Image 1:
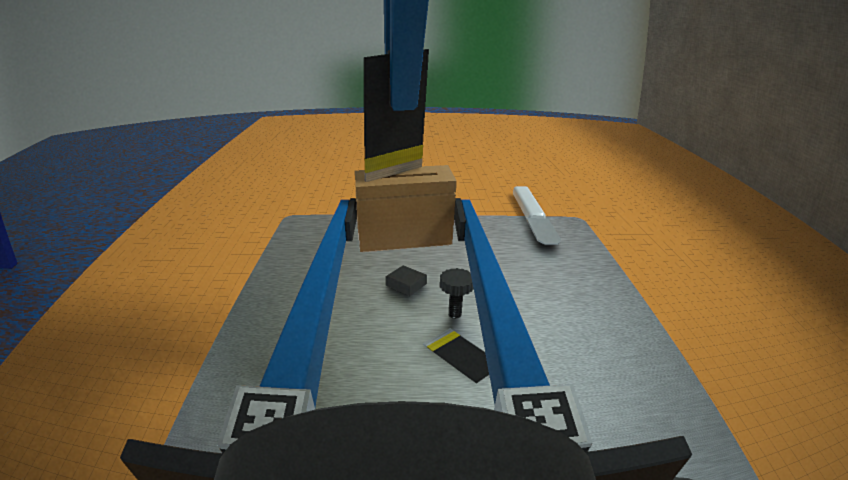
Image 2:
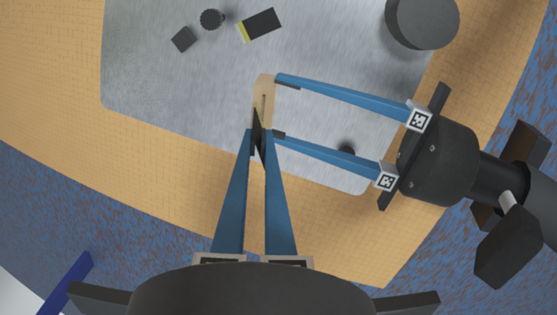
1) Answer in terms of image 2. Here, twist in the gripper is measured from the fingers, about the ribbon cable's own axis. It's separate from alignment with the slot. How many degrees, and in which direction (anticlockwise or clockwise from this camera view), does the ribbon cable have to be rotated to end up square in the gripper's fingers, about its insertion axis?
19°, clockwise
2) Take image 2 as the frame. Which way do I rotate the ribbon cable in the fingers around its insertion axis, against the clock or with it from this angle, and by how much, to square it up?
With the clock, 19°
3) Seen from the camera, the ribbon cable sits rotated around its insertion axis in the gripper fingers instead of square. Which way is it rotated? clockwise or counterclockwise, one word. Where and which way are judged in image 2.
counterclockwise
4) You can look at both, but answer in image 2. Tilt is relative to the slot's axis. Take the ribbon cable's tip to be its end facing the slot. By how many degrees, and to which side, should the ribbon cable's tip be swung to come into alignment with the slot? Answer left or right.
6 degrees, right
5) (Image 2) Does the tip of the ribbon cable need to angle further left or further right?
Further right
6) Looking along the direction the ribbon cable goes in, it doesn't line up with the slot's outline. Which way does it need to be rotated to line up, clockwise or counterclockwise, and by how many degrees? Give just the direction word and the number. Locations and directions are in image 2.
clockwise 22
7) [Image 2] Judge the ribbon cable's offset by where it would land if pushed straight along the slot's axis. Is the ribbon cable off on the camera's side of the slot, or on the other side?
the other side
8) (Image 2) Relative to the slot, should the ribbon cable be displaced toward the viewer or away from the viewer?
Toward the viewer
